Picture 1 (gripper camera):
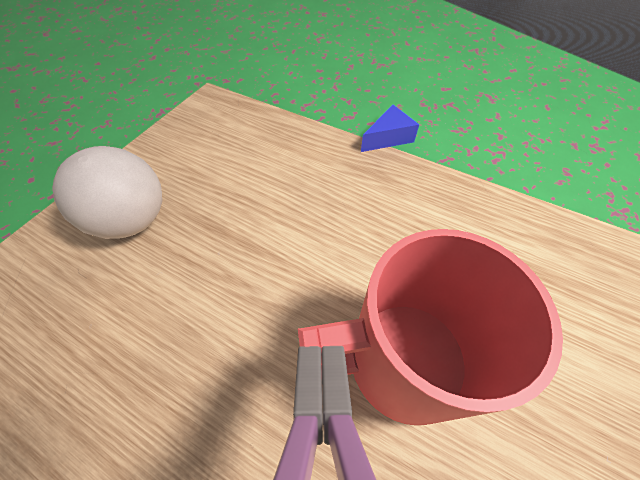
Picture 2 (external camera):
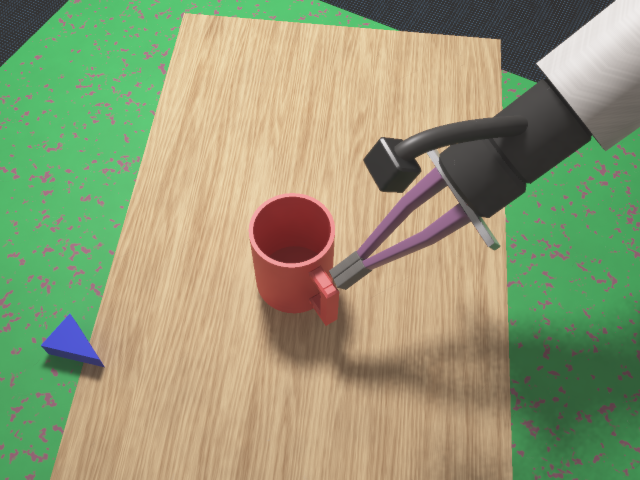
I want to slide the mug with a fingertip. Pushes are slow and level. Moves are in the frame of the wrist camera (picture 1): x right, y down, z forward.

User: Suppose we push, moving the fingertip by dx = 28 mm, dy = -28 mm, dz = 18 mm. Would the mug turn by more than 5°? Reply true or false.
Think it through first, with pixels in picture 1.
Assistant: The push goes from [321, 360] to [385, 280].
In picture 1, it goes mostly up.
The center of mass is at [413, 343]. Projected to the push's height, it's at [437, 317].
The push's line passes left of the center of mass.
Pushing up, left of the center of mass, turns it clockwise.
Answer: true

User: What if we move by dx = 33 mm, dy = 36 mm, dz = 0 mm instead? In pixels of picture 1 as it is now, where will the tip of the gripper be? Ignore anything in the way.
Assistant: [409, 455]

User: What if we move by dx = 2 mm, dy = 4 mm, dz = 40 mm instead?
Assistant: [325, 337]

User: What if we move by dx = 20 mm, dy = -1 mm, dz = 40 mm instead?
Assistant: [359, 327]

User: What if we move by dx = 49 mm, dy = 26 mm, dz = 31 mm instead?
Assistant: [424, 389]

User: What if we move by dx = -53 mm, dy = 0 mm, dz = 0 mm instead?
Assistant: [181, 360]

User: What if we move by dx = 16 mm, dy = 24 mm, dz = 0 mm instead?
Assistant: [362, 424]

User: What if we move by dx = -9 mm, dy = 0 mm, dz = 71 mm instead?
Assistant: [306, 315]
